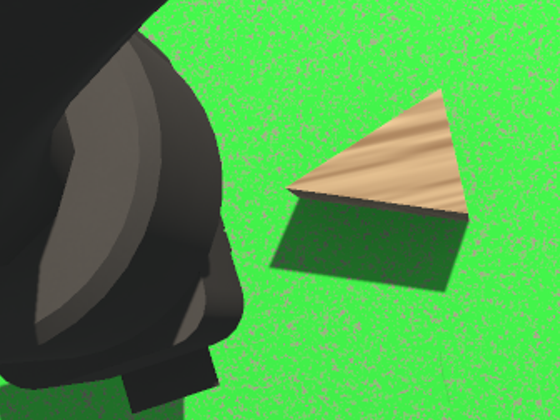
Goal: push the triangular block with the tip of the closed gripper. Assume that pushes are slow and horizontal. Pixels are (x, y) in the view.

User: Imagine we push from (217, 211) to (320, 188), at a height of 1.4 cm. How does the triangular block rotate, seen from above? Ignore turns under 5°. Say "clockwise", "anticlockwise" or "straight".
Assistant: straight

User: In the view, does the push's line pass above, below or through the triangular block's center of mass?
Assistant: Through it

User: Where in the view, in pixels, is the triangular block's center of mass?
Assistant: (401, 169)
